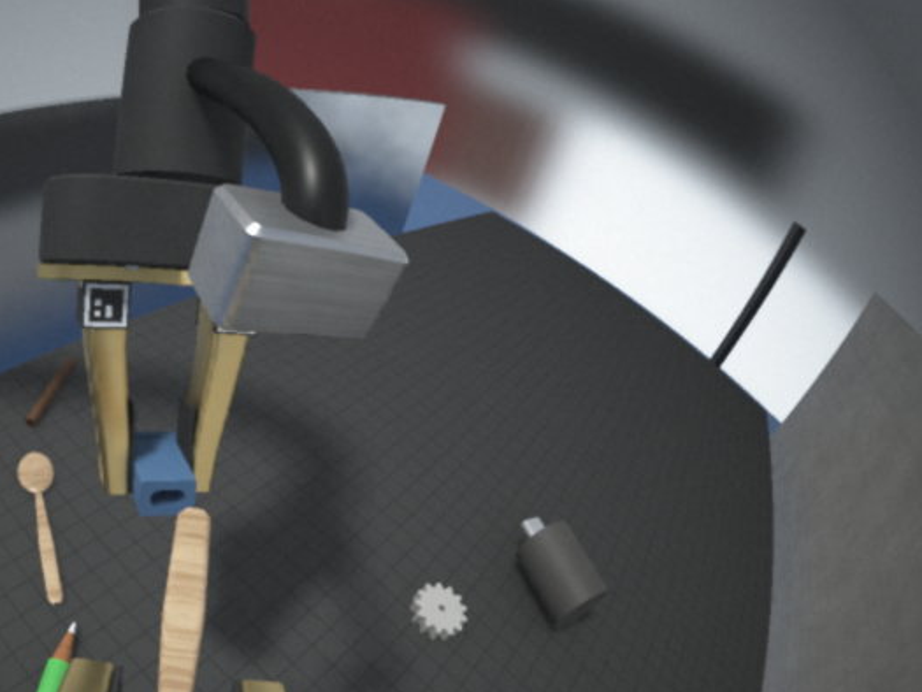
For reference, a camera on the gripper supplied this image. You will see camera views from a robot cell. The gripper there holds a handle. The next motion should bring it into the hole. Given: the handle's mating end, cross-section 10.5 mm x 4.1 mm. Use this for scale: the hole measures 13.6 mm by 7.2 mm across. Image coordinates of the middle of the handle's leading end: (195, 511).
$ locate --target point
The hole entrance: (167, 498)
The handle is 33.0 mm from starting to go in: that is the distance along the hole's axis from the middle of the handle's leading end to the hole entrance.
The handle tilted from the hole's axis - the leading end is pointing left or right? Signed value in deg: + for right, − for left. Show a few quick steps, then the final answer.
Leading end at (195, 511)
50 mm back along its center line: (182, 621)
If it were straight, that would be at (245, 618)
The difference has a component of 58.5 px left
At about 4.06 px/mm, that's 58.5 / 4.06 = 14.4 mm
Its rear end leans asin(14.4 / 50) = 17° that way, so its leading end points right
Answer: 17
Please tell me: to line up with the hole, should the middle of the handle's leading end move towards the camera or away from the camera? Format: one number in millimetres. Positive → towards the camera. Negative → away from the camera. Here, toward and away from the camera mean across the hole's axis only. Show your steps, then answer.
Leading end at (195, 511), hole at (167, 498)
Gap along the axis ≈ 33.0 mm
Pushed straight in, it lands at (172, 463)
Its miss has a component of 30.4 px towards the camera
Scale that way ≈ 2.3 px/mm
Offset = 30.4 / 2.3 = 13.2 mm
Answer: -13.2
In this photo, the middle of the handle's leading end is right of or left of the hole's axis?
right
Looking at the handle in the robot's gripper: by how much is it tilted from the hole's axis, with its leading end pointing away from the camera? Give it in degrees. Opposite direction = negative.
6
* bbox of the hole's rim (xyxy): [150, 489, 185, 506]
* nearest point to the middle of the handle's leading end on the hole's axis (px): (189, 549)
